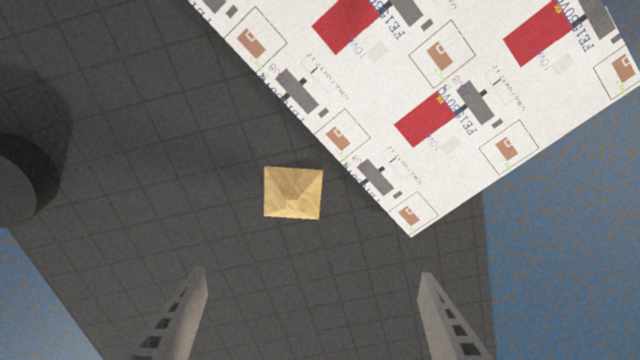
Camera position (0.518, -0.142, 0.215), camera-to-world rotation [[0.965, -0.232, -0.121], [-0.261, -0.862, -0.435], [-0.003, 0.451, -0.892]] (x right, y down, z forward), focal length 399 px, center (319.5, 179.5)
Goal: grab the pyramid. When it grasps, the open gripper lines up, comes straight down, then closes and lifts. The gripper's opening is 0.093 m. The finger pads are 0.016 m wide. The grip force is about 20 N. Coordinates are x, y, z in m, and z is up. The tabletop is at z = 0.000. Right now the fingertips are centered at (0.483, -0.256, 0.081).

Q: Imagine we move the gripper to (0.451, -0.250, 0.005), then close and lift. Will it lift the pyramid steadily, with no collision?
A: No

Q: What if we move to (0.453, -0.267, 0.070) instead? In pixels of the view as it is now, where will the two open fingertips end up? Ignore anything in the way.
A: (160, 295) and (354, 300)

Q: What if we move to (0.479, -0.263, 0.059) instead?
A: (213, 264) and (402, 268)
